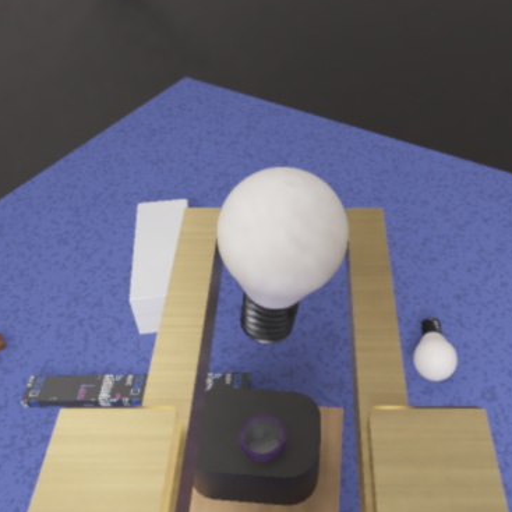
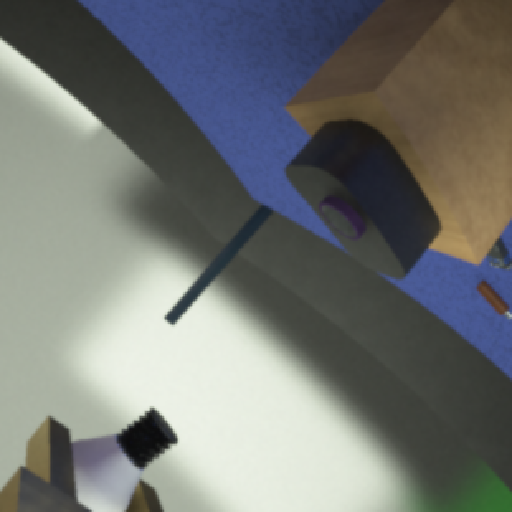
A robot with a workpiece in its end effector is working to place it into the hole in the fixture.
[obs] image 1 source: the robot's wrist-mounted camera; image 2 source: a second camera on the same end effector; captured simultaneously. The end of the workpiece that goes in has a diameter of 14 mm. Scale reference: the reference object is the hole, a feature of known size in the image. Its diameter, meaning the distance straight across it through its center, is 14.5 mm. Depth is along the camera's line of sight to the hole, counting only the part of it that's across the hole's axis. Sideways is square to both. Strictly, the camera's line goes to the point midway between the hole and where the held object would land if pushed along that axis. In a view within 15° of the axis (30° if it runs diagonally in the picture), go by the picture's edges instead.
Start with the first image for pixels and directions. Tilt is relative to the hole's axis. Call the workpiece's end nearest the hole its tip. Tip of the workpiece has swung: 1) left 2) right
1
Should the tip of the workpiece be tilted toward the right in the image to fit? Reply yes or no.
yes
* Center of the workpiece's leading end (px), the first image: (266, 323)
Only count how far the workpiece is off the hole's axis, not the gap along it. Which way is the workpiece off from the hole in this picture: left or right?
right
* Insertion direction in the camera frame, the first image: [0.00, 0.73, 0.69]
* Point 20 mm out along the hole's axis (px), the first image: (259, 406)
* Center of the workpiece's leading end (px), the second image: (165, 423)
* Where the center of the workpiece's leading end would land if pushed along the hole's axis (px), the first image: (278, 480)
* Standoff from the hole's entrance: 87 mm
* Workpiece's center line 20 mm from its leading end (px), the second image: (114, 463)
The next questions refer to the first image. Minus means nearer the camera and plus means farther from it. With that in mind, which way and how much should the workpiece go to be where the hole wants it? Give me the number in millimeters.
+18 mm
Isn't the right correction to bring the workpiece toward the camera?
No
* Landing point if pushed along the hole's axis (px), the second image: (355, 209)
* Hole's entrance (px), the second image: (339, 221)
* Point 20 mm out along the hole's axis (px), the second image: (302, 264)
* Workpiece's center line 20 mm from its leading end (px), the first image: (276, 268)
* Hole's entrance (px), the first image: (262, 435)
